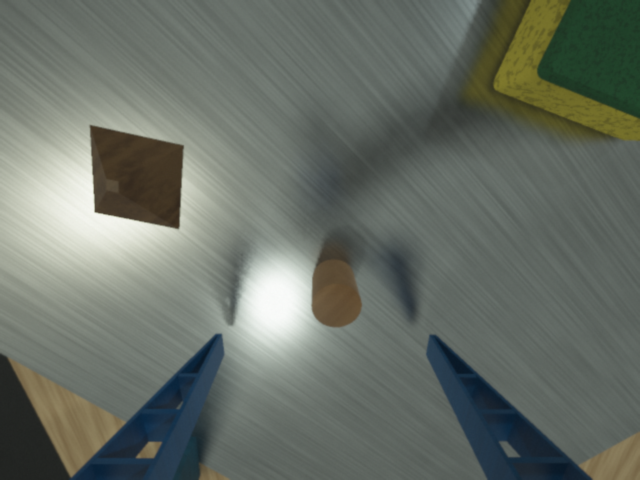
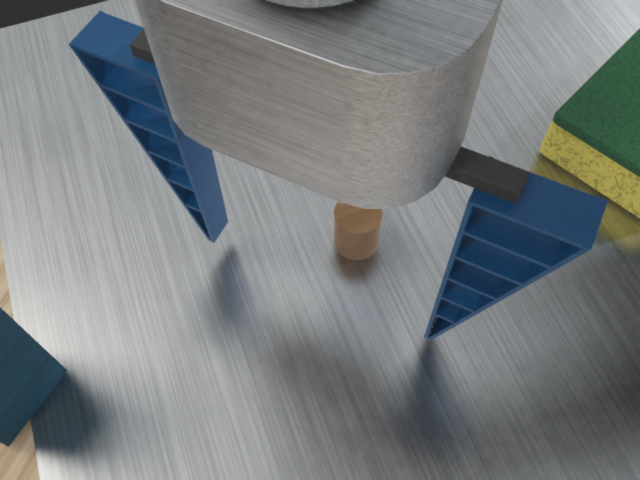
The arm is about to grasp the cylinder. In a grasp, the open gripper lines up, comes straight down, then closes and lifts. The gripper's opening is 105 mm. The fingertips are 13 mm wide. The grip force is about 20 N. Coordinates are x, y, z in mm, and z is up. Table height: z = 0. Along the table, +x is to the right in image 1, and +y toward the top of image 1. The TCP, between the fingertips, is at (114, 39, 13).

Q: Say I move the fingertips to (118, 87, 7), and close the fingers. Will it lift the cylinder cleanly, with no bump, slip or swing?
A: No

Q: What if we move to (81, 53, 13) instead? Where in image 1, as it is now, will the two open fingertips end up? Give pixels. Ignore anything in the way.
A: (153, 321) and (365, 322)

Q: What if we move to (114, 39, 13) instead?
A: (223, 343) and (427, 344)

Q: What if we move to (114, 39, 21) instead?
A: (218, 355) and (433, 356)
